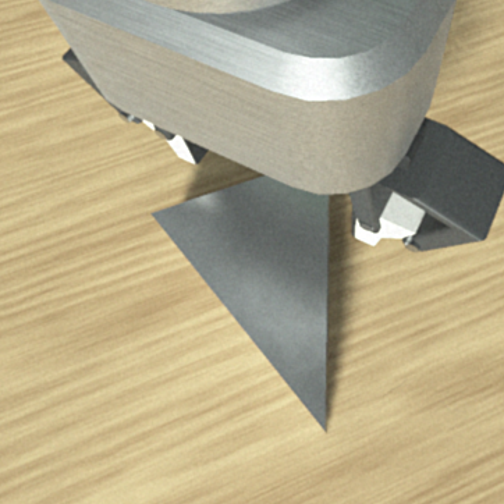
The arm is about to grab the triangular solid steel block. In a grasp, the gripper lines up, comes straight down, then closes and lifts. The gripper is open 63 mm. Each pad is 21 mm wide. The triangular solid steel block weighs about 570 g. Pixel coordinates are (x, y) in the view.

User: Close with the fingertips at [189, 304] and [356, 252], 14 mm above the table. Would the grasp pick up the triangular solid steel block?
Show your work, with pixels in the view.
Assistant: Way in: clear.
The fingers overlap it by 9 mm from their tips.
Width at the pads: 49 mm
Once gripped, the pads press on it about 20° from head-on.
Weight: about 570 g
Center of mass: [270, 264], 6 mm horizontally from the middle of where it's gripped
The pads can hold that.
Answer: Yes
